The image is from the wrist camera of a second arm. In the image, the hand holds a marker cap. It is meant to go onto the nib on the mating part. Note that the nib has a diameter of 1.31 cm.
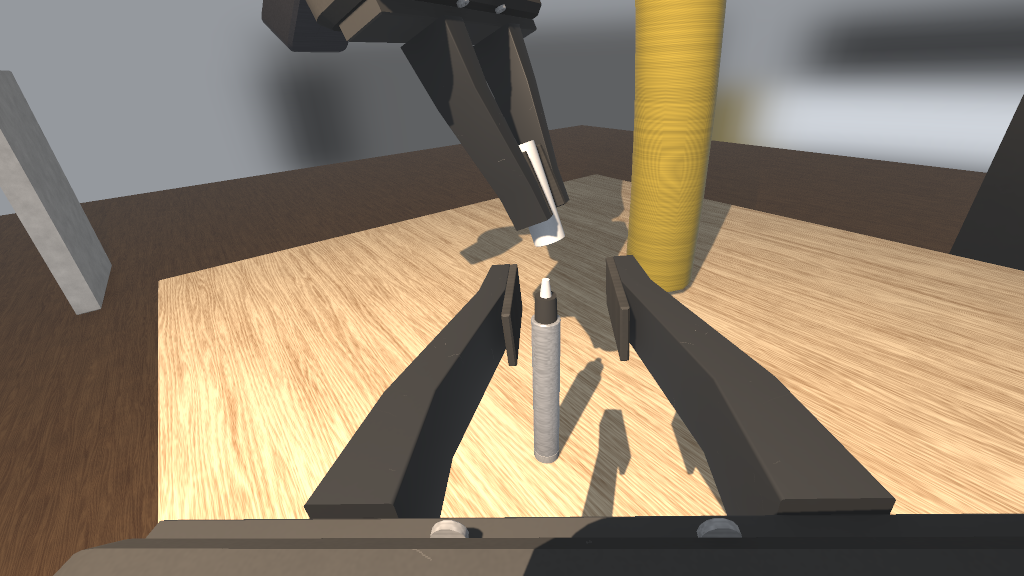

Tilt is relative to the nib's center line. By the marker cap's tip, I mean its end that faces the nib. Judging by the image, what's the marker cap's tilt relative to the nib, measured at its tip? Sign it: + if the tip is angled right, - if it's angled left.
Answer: 18°
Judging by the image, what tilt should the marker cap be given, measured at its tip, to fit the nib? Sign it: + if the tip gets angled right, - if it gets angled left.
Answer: -18°
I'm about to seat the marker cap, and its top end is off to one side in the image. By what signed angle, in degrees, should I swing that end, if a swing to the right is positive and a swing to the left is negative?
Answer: 18°
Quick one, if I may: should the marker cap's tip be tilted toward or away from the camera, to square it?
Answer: Away
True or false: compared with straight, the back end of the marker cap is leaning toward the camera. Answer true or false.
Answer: false
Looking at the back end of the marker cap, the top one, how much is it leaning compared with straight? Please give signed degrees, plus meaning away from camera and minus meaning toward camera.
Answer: +9°
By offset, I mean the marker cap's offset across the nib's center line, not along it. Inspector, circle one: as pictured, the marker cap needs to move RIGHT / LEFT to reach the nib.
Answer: Left
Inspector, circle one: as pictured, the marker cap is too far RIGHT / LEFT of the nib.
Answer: Right
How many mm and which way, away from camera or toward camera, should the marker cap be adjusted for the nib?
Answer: 3.3 mm away from the camera.
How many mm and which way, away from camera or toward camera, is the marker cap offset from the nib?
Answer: 3.3 mm toward the camera.
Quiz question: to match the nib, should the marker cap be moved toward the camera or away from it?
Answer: Away from it
